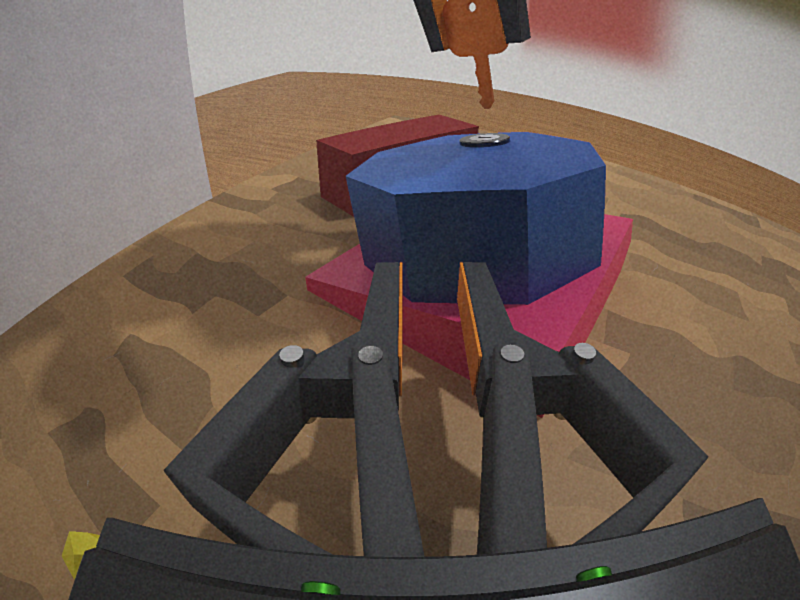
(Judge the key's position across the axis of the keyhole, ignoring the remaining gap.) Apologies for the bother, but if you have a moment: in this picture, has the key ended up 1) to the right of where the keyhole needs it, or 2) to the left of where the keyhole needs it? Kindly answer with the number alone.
1
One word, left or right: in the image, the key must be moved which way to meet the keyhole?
left
